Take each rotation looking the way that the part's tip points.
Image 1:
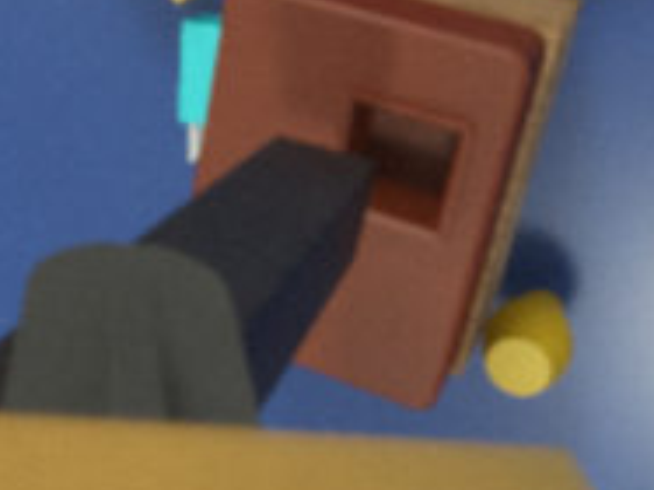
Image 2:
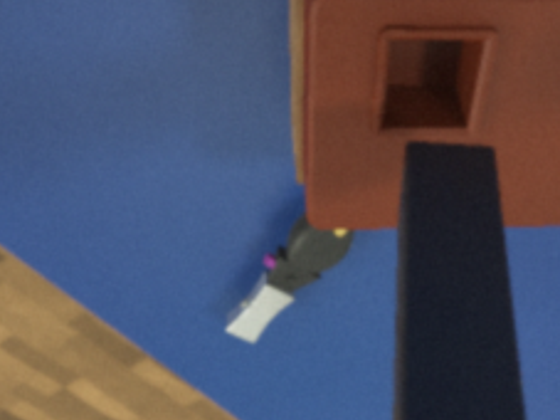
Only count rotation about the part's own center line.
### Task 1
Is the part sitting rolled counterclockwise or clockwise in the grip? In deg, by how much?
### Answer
2 deg clockwise
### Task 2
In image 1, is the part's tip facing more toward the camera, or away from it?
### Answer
Away
